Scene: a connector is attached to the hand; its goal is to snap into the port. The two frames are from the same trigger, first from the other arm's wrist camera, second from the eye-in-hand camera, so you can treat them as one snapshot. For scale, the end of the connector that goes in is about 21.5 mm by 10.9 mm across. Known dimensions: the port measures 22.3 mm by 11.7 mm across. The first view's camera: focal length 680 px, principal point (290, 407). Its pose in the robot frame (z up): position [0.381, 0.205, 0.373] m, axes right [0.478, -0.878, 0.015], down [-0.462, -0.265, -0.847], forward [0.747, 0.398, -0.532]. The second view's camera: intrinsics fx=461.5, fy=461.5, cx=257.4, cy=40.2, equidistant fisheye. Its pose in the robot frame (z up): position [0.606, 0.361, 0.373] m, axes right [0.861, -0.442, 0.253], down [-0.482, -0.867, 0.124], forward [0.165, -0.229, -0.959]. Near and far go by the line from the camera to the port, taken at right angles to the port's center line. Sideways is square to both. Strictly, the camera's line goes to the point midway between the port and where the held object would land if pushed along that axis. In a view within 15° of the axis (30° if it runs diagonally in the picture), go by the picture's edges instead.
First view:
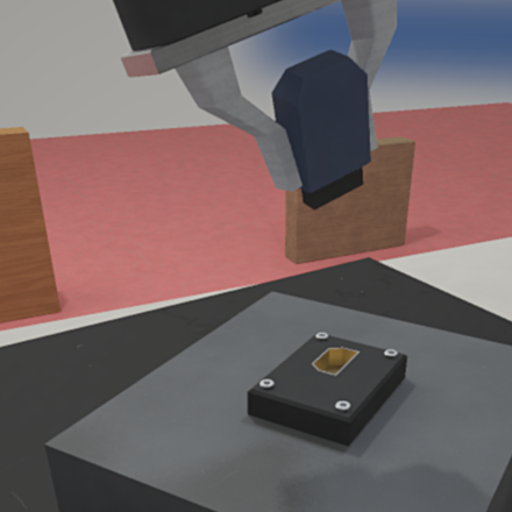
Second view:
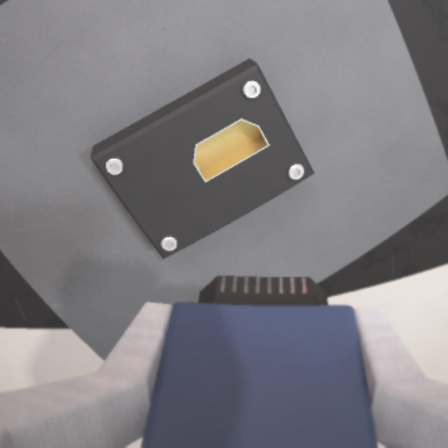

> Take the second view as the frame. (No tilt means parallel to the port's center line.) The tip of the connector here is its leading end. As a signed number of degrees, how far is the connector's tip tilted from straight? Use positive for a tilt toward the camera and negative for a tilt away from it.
+2°
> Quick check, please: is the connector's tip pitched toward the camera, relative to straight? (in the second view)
Yes
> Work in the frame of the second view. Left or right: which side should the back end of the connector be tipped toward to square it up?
Right
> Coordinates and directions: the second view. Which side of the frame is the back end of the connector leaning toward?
Left
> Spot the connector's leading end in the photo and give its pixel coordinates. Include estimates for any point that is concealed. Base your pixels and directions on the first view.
(329, 191)
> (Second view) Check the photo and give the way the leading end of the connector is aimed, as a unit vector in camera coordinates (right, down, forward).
[0.02, -0.28, 0.96]
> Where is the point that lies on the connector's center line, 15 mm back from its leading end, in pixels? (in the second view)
(261, 367)
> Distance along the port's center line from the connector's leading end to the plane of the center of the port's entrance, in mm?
68.9 mm
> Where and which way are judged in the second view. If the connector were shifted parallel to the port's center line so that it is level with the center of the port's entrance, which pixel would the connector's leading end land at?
(203, 156)
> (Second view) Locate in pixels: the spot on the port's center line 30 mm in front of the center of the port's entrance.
(251, 189)
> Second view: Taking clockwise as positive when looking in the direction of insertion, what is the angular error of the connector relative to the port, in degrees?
27°
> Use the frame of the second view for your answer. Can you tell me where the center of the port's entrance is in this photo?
(228, 148)
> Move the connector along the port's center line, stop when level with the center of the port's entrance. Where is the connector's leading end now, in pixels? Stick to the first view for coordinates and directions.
(321, 366)
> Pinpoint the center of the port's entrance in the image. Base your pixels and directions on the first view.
(334, 359)
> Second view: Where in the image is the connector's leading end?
(263, 297)
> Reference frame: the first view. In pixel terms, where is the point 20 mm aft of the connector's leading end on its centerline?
(324, 137)
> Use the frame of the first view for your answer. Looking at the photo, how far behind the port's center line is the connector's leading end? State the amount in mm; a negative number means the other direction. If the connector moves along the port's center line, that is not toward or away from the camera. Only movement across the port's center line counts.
-6.3
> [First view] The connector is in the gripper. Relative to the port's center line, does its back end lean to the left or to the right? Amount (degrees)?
7° left
